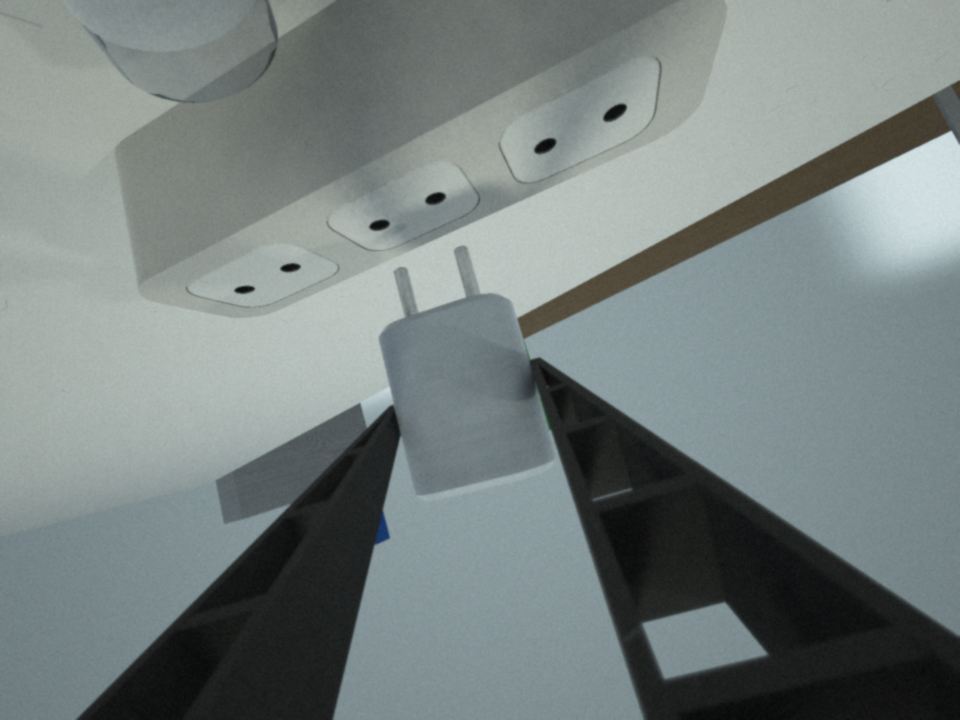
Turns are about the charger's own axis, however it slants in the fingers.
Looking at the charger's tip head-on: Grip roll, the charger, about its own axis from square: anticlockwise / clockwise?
Clockwise
